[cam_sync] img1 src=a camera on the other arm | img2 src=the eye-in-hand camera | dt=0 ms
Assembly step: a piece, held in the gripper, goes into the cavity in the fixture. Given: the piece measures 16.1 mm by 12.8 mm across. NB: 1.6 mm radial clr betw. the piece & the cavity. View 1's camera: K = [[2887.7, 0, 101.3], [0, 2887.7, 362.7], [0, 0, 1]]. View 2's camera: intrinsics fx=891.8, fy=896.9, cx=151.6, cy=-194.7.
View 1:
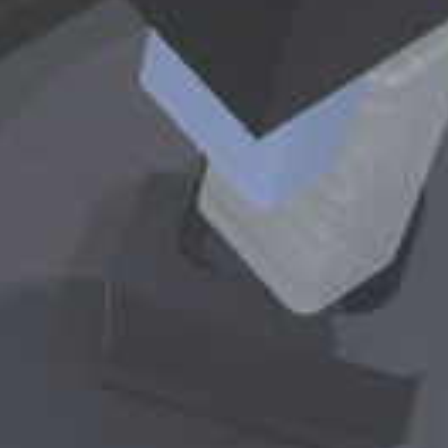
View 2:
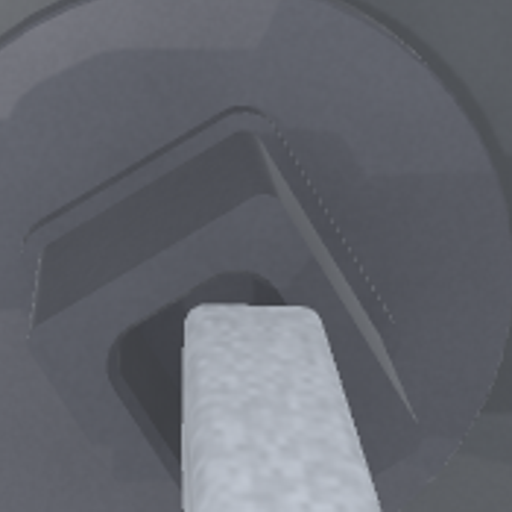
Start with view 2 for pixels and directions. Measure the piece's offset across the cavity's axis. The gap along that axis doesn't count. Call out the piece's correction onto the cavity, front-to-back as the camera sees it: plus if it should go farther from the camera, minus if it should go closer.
+0.7 mm
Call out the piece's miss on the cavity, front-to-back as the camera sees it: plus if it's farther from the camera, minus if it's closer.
-0.7 mm
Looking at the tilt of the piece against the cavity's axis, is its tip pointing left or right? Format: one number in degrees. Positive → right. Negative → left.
+1.9
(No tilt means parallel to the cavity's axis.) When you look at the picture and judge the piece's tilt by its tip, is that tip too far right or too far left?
The tip is too far right.
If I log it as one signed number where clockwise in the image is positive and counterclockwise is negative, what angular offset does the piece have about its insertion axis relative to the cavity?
32.0°
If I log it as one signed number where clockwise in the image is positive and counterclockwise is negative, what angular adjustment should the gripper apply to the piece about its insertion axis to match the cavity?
-32.0°
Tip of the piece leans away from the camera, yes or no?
Yes
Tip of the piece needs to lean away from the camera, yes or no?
No
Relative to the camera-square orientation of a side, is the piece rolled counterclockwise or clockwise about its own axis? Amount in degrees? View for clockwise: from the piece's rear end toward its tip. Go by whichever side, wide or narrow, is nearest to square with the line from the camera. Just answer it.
clockwise, 10.3°
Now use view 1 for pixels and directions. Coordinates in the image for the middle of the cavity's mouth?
(302, 217)
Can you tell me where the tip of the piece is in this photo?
(295, 230)
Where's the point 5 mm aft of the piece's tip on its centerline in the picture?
(304, 201)
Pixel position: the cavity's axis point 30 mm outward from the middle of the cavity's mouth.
(330, 17)
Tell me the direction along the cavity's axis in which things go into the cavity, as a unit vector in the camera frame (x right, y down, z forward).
[-0.02, 0.52, 0.85]
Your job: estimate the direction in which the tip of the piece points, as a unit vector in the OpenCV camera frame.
[-0.11, 0.49, 0.87]
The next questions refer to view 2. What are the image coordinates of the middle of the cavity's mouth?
(228, 390)
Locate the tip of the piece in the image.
(251, 387)
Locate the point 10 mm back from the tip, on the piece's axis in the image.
(264, 468)
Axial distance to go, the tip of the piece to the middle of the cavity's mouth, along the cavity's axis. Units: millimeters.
1.0 mm
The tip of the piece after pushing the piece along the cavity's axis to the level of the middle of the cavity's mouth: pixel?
(249, 379)
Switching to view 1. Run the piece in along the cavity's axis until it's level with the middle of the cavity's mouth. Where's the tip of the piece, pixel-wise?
(294, 236)
